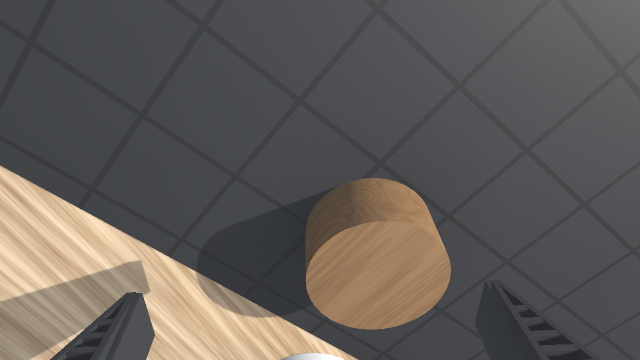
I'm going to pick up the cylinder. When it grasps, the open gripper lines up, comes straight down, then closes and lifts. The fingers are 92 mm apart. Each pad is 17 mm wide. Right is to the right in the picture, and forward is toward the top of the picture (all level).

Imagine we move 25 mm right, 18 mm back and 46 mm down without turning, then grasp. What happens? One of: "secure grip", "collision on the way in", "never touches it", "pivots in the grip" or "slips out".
secure grip

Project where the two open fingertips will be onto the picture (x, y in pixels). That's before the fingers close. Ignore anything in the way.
(259, 253) and (492, 245)
